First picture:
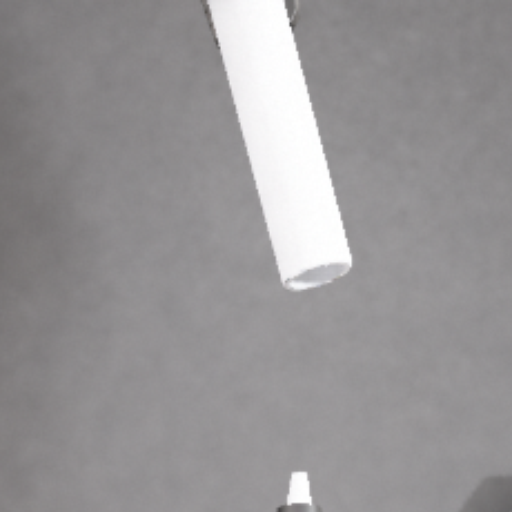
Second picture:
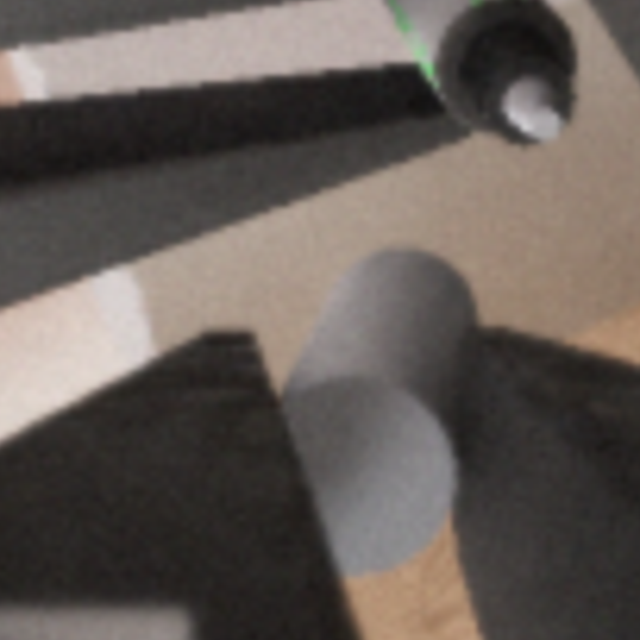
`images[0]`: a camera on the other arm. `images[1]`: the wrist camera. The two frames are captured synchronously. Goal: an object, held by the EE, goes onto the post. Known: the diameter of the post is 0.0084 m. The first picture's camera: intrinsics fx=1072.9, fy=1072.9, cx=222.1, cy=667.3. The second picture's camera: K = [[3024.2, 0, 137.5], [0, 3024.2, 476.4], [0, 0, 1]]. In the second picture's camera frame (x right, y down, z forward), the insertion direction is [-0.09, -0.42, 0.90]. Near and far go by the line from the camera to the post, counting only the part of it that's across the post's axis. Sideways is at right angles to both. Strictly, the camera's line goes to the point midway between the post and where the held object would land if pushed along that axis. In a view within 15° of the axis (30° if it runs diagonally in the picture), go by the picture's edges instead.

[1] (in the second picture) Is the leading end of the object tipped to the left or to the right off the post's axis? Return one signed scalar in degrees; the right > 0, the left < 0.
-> 5
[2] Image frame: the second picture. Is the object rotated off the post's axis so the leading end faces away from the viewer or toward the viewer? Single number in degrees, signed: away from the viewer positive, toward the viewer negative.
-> 18
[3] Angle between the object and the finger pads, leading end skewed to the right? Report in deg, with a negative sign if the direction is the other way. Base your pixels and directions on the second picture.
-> 8
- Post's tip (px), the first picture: (299, 474)
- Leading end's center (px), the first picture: (318, 276)
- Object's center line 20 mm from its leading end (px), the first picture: (284, 150)
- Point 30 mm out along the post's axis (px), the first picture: (299, 306)
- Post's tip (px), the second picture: (545, 125)
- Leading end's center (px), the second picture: (401, 323)
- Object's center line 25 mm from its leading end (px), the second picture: (382, 383)
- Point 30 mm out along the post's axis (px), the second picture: (636, 258)
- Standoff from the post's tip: 26.6 mm
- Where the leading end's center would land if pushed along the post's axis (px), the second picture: (345, 198)
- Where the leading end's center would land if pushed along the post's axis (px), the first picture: (318, 440)
